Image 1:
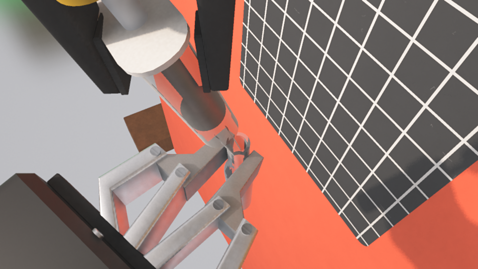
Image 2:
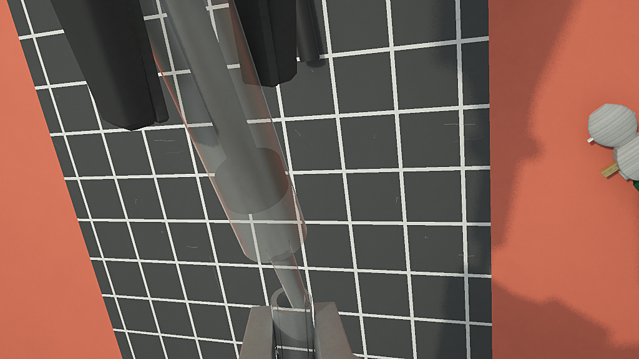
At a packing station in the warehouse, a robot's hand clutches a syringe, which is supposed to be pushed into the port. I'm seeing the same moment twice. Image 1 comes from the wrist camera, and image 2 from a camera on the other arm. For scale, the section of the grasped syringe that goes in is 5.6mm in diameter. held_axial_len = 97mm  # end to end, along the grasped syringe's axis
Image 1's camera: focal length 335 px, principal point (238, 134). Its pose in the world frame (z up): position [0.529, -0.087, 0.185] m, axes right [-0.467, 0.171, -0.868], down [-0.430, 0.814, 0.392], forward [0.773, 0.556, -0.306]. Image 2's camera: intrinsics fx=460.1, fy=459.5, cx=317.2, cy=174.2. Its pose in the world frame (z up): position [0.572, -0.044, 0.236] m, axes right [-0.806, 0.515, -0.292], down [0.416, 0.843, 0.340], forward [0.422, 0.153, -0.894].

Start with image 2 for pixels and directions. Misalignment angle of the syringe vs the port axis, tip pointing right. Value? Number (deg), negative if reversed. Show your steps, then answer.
Tip at (299, 302)
50 mm back along its center line: (236, 140)
If it were straight, that would be at (286, 115)
The difference has a component of 49.7 px left
At about 5.22 px/mm, that's 49.7 / 5.22 = 9.5 mm
Its back end leans asin(9.5 / 50) = 11° that way, so its tip points right
=> 11

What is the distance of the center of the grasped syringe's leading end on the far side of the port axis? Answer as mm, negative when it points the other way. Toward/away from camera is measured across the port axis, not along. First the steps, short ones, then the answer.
Image 2: tip at (299, 302), port at (291, 299)
Image 1: tip at (235, 151), port at (238, 143)
Let g be the gap along the axis, d the offset away from image 2's camera, and s the offset to the right in image 2
s ≈ 2.2 mm
In image 2 it looks -0.9 mm out along the axis: 0.73 g + 0.69 d - 0.01 s = -0.9
In image 1 it looks -1.1 mm across the axis (right is positive): 0.65 d + 0.76 s = -1.1
Solving: g = 2.8 mm, d = -4.3 mm
=> -4.3

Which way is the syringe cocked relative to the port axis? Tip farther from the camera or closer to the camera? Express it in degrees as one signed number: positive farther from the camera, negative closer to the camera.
9

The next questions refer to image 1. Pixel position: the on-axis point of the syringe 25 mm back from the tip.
(218, 127)

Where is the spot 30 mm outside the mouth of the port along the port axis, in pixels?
(237, 112)

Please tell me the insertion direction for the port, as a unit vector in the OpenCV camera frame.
[0.01, 0.39, 0.92]

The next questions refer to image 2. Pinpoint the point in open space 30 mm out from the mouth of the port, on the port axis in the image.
(282, 202)

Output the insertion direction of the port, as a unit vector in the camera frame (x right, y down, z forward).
[0.04, 0.88, 0.48]

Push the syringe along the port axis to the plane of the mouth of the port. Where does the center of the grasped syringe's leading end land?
(300, 310)

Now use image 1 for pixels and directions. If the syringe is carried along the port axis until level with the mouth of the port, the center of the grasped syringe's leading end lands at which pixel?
(236, 153)

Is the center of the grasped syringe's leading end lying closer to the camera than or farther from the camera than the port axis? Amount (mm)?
4.6 mm closer

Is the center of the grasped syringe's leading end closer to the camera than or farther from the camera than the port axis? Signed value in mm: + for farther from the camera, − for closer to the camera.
-4.6

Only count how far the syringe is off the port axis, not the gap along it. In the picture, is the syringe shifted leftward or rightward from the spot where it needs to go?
It's shifted leftward.

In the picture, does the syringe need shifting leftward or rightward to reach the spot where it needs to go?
It needs shifting rightward.

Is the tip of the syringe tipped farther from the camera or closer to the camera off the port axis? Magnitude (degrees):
1° closer

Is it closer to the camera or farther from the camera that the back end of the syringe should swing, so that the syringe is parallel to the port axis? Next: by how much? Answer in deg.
1° closer
